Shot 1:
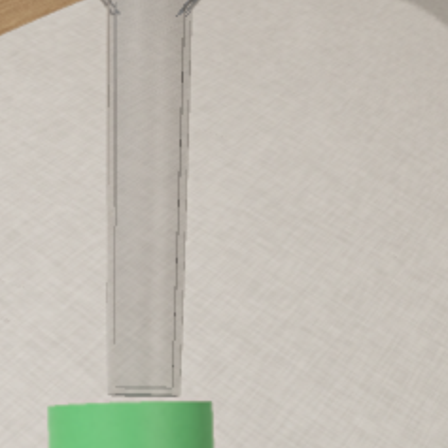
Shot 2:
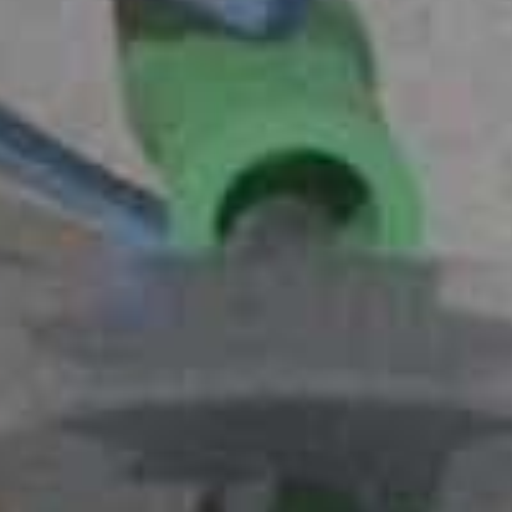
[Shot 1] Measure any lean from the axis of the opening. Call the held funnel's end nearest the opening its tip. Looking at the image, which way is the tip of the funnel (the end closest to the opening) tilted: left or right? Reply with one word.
left
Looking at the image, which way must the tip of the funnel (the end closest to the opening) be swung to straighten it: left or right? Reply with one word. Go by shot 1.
right
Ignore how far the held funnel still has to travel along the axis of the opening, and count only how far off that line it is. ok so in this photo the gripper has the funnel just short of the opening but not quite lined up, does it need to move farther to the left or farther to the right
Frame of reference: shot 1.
farther to the left
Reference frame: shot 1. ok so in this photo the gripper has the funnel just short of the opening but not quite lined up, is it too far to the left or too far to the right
too far to the right
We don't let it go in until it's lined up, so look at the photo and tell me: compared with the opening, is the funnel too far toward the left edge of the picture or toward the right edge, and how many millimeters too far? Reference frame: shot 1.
Toward the right edge, 1.5 mm
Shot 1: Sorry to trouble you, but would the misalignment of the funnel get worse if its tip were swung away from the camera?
Yes
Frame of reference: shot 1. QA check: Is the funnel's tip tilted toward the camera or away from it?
The tip is tilted 5° away from the camera.
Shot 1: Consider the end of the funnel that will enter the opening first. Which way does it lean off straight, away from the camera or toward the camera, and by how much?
Away from the camera, 5°
